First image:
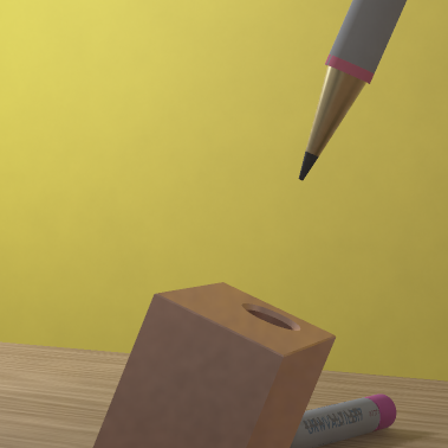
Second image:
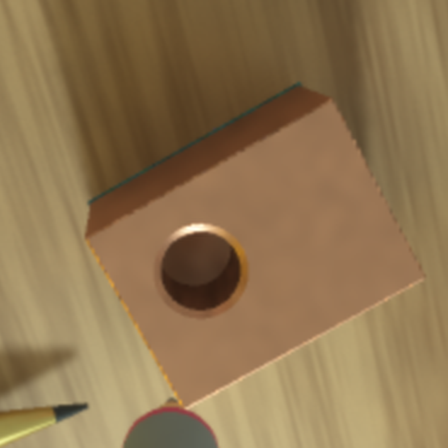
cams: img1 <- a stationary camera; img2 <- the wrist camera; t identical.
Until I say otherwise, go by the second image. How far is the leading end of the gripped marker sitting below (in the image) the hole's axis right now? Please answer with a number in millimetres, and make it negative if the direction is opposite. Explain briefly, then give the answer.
Leading end at (171, 401), hole at (201, 272)
Gap along the axis ≈ 36.4 mm
Pushed straight in, it lands at (166, 356)
Its miss has a component of 84.0 px toward the bottom of the picture
Scale that way ≈ 5.35 px/mm
Offset = 84.0 / 5.35 = 15.7 mm
Final answer: 15.7
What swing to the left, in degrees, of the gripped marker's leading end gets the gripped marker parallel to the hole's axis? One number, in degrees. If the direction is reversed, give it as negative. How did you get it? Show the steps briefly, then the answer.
Leading end at (171, 401)
20 mm back along its center line: (171, 432)
If it were straight, that would be at (175, 432)
The difference has a component of 4.7 px to the left
At about 6.63 px/mm, that's 4.7 / 6.63 = 0.7 mm
Its rear end leans asin(0.7 / 20) = 2° that way, so its leading end points to the right
Final answer: 2
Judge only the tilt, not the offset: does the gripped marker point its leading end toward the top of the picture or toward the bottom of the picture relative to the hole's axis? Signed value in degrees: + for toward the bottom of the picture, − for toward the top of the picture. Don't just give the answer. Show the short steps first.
Leading end at (171, 401)
20 mm back along its center line: (171, 432)
If it were straight, that would be at (175, 432)
The difference has a component of 0.3 px toward the top of the picture
At about 6.39 px/mm, that's 0.3 / 6.39 = 0.0 mm
Its rear end leans asin(0.0 / 20) = 0° that way
Final answer: 0
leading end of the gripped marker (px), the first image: (300, 179)
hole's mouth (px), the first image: (271, 316)
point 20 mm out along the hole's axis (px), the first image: (298, 249)
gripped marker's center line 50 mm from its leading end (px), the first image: (372, 15)
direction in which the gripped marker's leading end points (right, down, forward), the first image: [-0.40, 0.91, 0.10]
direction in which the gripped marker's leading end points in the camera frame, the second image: [0.01, -0.26, 0.97]
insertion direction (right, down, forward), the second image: [-0.03, -0.26, 0.96]
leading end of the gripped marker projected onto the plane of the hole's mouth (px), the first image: (252, 297)
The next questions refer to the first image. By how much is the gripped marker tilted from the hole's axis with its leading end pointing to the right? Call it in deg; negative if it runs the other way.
-2
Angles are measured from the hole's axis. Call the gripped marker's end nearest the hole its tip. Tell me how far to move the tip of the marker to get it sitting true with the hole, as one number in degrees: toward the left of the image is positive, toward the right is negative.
-2°
